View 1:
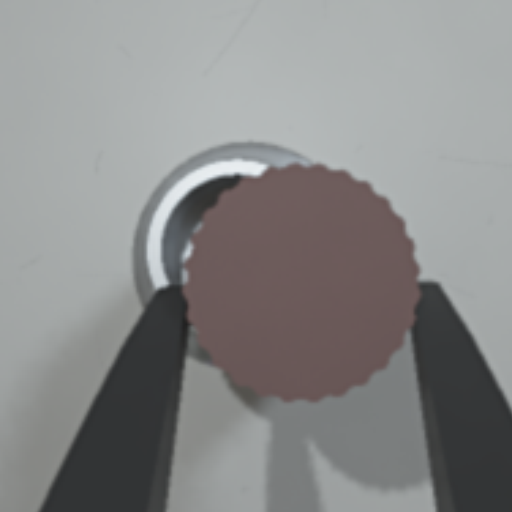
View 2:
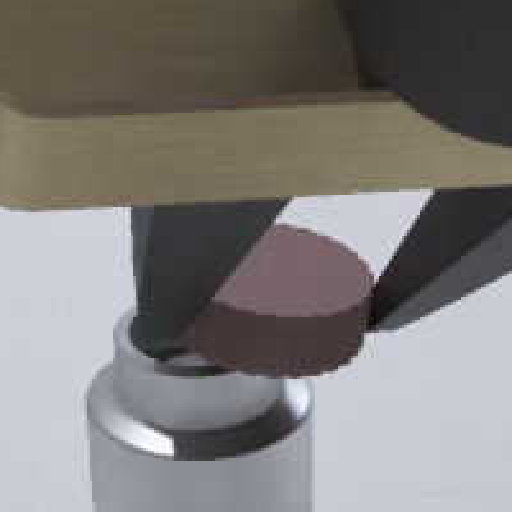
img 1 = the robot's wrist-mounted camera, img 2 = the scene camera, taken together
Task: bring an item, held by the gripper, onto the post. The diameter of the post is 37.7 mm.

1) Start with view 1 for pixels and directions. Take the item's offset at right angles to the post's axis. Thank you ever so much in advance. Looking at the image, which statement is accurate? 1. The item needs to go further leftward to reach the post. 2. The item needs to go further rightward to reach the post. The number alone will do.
1
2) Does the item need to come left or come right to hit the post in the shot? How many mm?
Left, 13.4 mm
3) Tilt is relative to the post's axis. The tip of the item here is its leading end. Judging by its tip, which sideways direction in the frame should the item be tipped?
Right
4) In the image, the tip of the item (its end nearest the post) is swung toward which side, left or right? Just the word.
left
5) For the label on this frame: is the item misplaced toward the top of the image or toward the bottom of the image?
Bottom
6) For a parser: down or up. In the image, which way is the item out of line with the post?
down
